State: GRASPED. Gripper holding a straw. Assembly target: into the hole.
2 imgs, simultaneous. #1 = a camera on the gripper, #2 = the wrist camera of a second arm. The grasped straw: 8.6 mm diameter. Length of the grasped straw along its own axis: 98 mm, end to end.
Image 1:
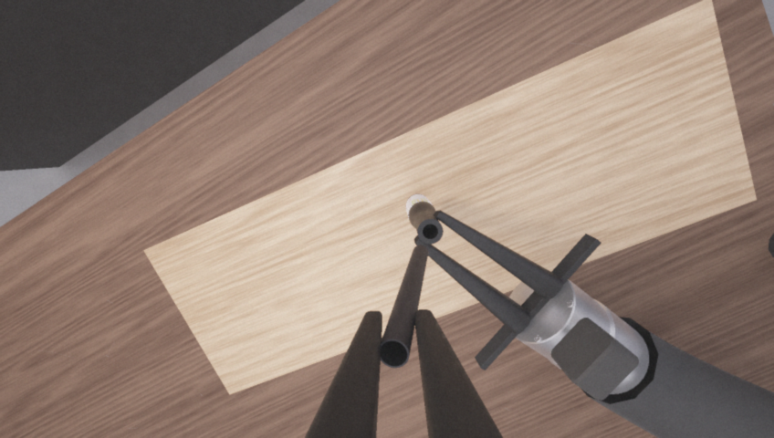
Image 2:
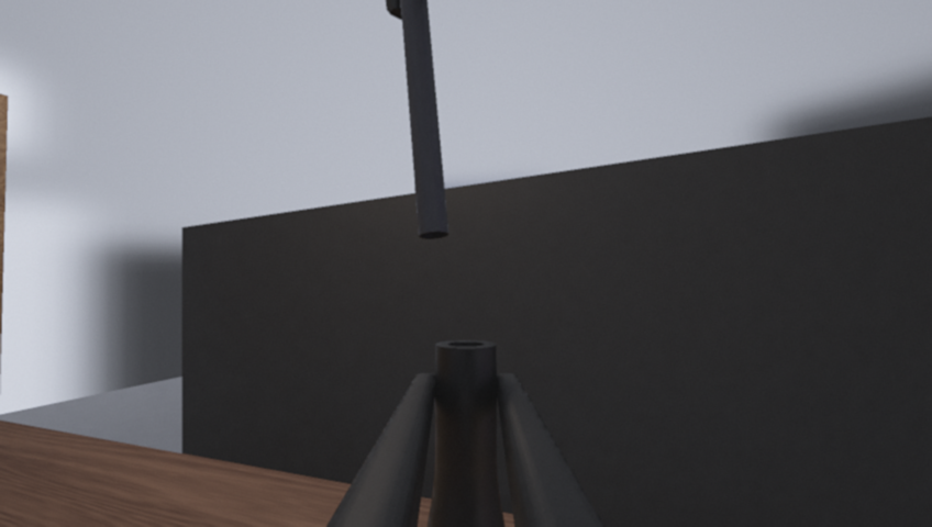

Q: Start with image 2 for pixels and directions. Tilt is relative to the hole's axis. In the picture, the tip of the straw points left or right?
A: right
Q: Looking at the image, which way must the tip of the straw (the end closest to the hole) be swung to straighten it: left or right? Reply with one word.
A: left
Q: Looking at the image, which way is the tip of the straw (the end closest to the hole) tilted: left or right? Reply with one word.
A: right
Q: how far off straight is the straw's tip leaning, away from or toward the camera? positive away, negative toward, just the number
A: -7°
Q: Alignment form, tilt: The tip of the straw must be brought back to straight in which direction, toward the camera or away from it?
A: The tip must be brought back 7° away from the camera.
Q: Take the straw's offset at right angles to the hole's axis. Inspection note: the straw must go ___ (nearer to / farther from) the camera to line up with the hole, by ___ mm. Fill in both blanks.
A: Nearer to, 4 mm
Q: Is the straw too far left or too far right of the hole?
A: left
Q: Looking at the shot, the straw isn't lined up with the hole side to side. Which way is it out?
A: Left
